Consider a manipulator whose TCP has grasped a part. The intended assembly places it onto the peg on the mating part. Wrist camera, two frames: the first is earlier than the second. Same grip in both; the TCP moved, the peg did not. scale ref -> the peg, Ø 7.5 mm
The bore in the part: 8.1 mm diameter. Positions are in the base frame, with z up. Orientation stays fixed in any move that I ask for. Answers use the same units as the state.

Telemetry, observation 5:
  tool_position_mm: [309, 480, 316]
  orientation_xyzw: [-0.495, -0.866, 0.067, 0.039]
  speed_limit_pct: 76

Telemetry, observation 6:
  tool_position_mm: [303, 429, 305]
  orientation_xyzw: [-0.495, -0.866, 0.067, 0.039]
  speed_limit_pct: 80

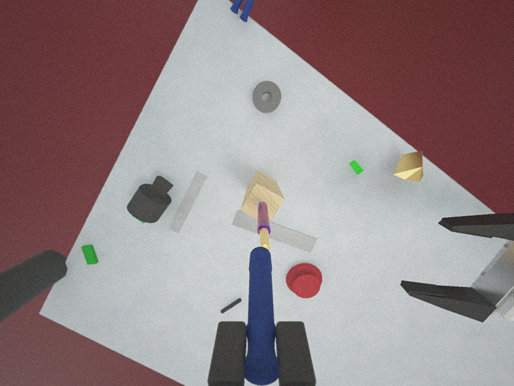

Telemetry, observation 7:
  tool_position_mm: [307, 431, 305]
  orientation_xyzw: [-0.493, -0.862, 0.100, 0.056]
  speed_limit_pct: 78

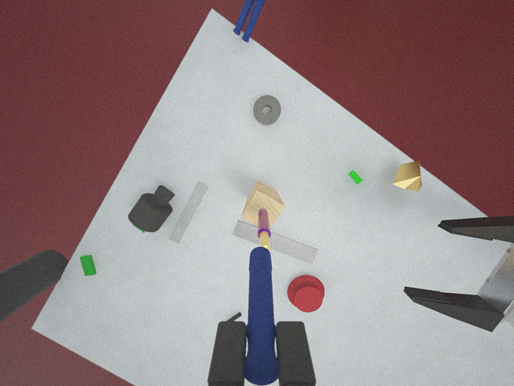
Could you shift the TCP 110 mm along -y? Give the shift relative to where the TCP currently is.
[0, -110, 0]
